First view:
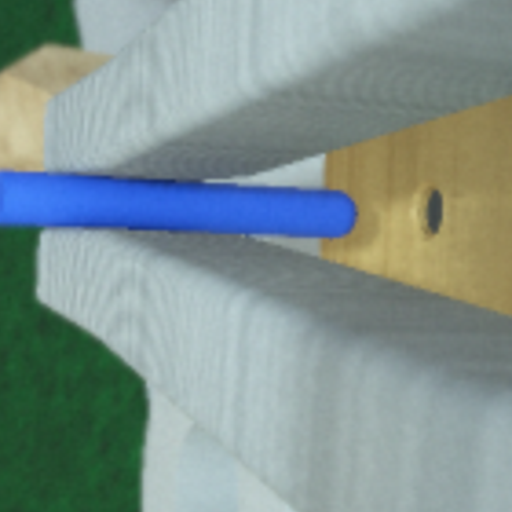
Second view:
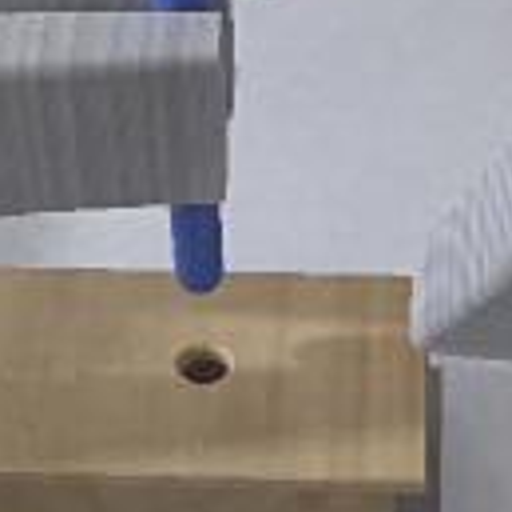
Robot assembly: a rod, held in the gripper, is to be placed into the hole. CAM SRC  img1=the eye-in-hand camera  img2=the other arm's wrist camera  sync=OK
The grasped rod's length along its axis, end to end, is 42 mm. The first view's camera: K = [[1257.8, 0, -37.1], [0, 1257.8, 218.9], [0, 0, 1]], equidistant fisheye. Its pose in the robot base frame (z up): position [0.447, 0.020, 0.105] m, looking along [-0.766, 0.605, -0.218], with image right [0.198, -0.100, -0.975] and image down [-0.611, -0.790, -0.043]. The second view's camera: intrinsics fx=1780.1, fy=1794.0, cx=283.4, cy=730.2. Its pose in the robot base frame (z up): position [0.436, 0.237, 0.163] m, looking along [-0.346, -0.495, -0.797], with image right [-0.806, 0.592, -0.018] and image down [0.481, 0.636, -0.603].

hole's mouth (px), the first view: [426, 210]
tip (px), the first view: [353, 215]
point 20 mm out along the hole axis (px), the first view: [277, 202]
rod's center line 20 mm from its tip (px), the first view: [195, 207]
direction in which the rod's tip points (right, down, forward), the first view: [0.98, 0.04, 0.22]
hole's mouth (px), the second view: [204, 363]
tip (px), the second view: [200, 288]
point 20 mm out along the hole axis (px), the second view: [194, 221]
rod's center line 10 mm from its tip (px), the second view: [195, 215]
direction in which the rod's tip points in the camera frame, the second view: [0.02, 0.60, 0.80]
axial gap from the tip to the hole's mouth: 10 mm
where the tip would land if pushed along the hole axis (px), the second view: [205, 357]
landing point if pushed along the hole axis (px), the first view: [426, 219]

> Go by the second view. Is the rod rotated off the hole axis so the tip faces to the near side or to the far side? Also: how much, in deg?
0°

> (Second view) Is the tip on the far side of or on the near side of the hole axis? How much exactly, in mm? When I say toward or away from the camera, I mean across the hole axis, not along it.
1 mm to the far side

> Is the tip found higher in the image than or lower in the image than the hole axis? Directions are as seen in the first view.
lower

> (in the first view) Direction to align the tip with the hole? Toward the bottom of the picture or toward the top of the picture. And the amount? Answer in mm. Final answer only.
1 mm up
